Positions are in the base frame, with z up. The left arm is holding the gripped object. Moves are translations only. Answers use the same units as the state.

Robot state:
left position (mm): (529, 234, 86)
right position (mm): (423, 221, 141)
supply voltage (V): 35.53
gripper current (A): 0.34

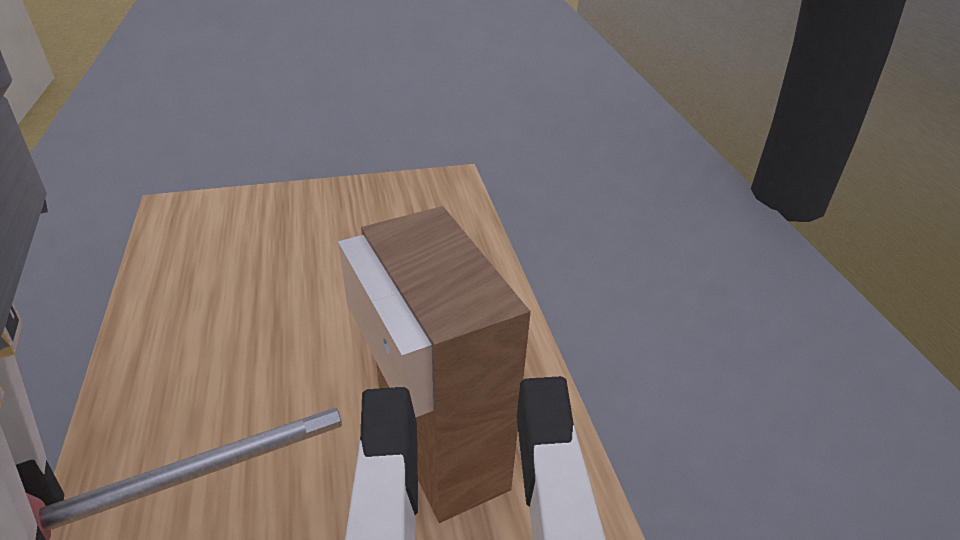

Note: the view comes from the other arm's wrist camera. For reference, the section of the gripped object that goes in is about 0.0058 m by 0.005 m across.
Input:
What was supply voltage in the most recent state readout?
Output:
35.53 V

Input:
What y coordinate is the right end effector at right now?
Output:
221 mm
